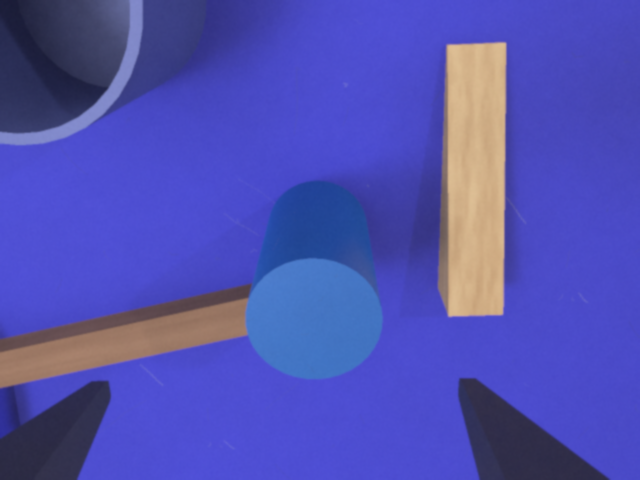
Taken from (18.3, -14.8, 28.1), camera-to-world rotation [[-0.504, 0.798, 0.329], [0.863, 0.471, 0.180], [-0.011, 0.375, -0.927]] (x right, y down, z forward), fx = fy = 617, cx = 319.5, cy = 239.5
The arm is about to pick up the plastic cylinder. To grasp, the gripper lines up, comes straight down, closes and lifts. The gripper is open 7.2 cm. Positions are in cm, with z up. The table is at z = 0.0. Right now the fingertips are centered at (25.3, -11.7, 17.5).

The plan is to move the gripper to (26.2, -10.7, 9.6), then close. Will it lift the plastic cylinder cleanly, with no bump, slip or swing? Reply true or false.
false

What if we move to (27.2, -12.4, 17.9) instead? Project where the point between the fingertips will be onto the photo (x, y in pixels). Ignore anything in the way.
(210, 449)

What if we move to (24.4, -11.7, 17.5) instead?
(304, 355)

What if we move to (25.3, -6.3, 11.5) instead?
(448, 347)

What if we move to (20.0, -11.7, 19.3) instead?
(446, 205)

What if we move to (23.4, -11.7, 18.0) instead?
(331, 327)
